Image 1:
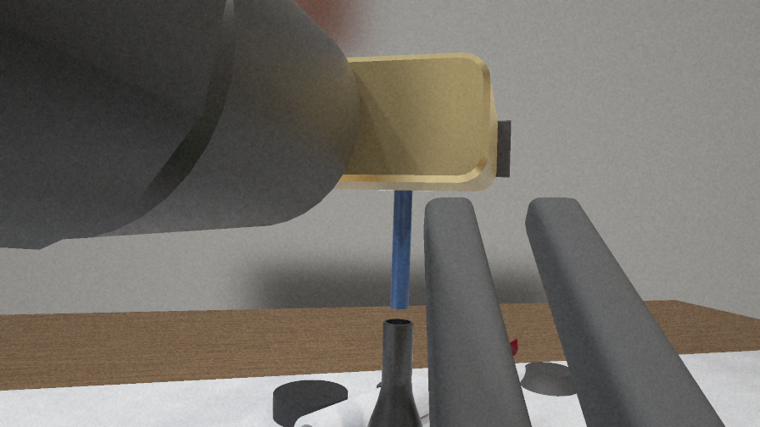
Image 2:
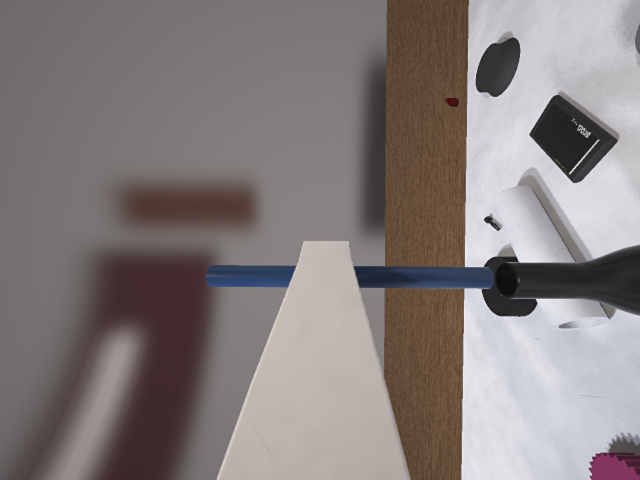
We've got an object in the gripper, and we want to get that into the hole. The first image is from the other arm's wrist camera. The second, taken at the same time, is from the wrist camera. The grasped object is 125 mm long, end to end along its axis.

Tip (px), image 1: [399, 307]
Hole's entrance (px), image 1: [398, 321]
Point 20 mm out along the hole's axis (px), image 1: [399, 284]
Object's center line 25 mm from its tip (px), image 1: [401, 260]
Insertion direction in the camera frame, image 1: [-0.03, 1.00, 0.02]
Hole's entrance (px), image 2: [505, 280]
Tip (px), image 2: [487, 277]
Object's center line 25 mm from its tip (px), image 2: [432, 277]
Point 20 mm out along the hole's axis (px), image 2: [460, 280]
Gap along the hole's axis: 7 mm
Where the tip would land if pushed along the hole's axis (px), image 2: [503, 277]
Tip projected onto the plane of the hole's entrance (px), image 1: [399, 321]

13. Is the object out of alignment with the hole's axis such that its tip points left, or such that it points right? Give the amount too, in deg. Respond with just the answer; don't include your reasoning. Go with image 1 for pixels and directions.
0°

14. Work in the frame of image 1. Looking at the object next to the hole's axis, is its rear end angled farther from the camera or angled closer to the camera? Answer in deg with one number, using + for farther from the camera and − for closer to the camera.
0

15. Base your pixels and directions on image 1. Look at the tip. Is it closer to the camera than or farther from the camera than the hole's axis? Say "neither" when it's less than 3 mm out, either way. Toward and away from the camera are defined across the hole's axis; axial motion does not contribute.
neither

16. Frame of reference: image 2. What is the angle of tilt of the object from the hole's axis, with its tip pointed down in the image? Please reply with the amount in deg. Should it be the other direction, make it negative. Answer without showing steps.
0
